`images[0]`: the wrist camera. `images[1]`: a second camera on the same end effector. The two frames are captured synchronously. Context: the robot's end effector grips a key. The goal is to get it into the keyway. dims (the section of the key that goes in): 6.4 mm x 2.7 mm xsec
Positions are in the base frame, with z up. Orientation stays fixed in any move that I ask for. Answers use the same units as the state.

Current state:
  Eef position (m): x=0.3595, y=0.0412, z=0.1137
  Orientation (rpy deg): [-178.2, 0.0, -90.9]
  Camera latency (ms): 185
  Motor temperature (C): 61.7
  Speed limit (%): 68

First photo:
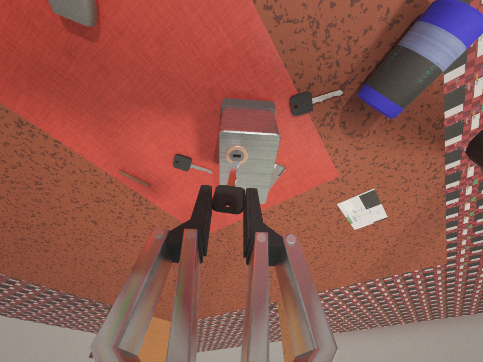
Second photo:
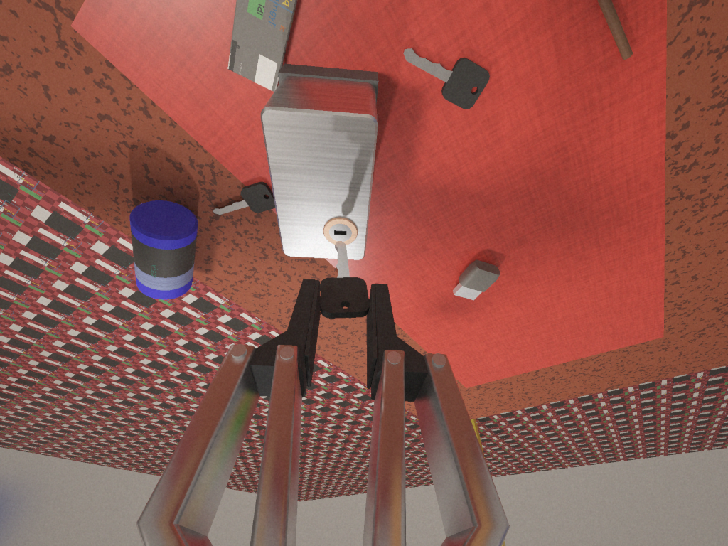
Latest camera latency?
185 ms
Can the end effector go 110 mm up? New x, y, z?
x=0.3595, y=0.0412, z=0.2237
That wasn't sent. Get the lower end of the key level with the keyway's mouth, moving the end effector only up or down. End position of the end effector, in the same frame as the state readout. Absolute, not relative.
x=0.3595, y=0.0412, z=0.1052
